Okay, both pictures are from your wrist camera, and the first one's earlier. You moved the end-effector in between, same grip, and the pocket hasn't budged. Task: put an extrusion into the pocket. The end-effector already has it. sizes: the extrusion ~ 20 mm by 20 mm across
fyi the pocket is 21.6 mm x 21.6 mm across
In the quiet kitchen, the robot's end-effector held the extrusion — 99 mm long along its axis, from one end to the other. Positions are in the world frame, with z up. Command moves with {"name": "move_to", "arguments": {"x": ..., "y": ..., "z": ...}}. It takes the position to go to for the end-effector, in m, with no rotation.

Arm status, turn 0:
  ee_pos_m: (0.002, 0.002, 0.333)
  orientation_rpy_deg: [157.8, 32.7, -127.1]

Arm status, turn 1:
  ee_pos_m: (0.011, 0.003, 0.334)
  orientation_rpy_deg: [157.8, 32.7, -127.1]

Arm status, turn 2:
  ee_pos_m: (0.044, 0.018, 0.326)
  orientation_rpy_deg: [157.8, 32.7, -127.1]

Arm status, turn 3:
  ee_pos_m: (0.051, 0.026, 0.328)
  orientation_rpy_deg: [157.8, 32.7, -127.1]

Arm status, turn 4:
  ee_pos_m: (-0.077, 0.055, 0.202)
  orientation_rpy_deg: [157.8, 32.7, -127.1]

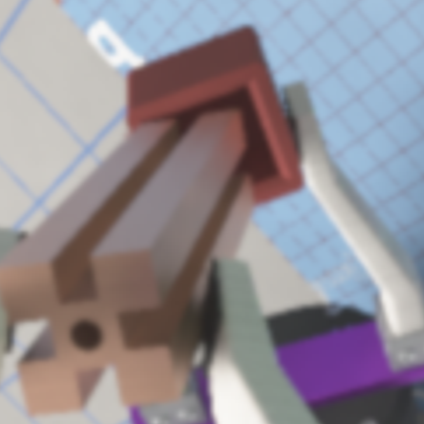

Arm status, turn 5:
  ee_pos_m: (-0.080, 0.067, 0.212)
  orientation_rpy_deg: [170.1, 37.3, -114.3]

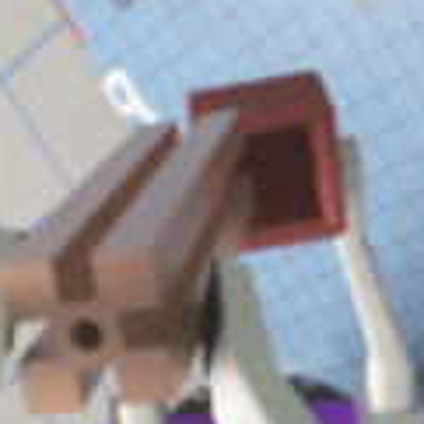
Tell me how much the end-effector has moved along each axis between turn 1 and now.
(-0.091, 0.064, -0.122)
